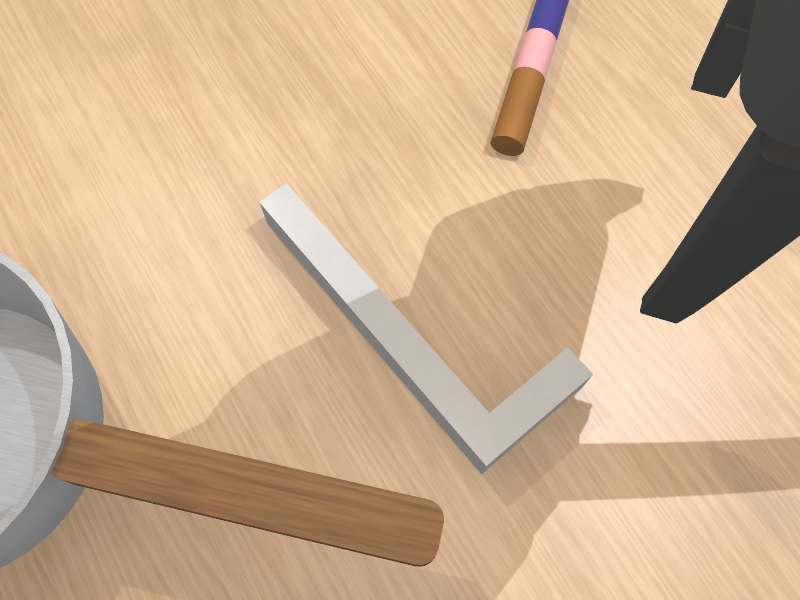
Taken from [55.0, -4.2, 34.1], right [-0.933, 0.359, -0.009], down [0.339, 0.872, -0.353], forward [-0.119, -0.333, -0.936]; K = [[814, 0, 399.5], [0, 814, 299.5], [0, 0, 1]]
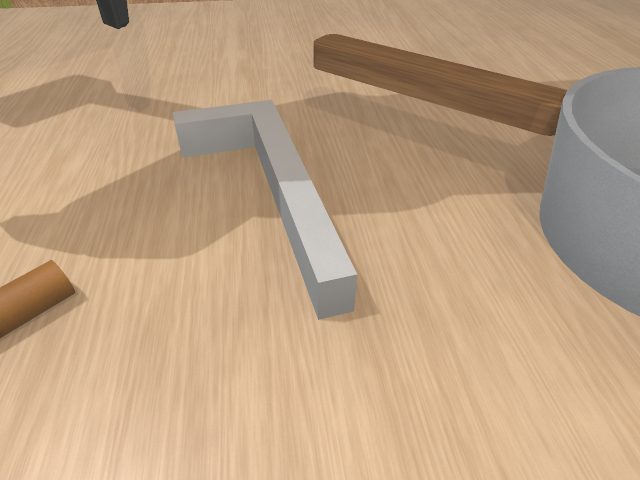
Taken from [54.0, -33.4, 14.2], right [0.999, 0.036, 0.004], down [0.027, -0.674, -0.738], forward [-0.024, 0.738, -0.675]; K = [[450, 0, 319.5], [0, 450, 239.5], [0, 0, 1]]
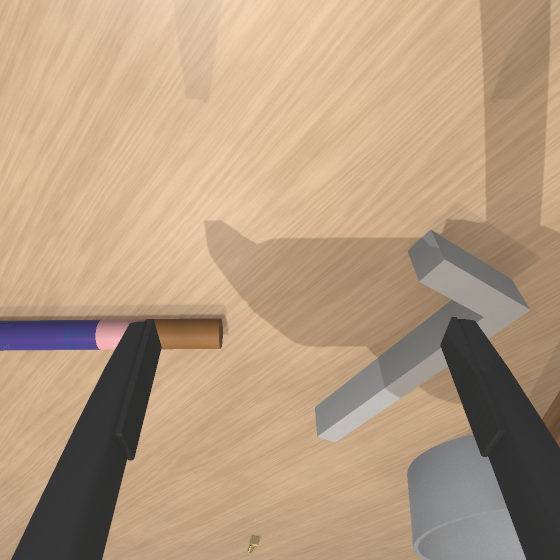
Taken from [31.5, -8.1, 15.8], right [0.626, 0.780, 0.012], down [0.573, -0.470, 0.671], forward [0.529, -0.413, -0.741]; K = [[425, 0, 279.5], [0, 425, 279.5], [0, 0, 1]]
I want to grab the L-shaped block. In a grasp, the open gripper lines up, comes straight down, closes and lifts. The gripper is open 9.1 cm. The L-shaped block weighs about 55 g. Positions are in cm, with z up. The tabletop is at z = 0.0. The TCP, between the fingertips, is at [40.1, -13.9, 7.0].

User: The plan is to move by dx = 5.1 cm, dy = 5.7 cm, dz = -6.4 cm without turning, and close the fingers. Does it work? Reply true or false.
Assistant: false

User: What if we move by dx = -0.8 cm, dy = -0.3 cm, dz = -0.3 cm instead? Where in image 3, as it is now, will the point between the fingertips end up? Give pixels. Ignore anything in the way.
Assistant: [278, 316]

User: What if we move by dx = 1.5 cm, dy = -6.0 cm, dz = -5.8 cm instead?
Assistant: [217, 308]

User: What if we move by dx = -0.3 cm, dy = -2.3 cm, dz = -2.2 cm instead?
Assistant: [244, 307]

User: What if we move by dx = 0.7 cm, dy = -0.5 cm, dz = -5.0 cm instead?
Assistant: [295, 253]

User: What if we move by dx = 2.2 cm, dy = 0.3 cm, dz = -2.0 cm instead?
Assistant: [341, 317]

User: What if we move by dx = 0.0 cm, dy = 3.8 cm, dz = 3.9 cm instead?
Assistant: [454, 395]

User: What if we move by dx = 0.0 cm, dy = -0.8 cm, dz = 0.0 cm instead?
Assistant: [281, 342]
